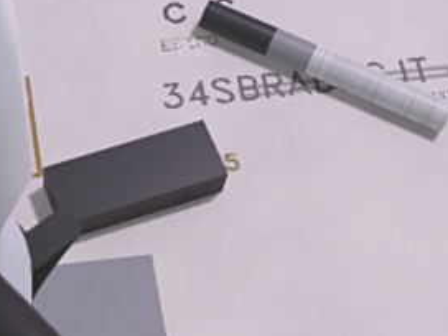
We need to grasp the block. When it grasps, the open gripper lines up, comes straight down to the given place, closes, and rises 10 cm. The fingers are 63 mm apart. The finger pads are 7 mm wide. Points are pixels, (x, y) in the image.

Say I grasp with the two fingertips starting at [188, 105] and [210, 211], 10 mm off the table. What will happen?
It's held firmly, and lifts cleanly.
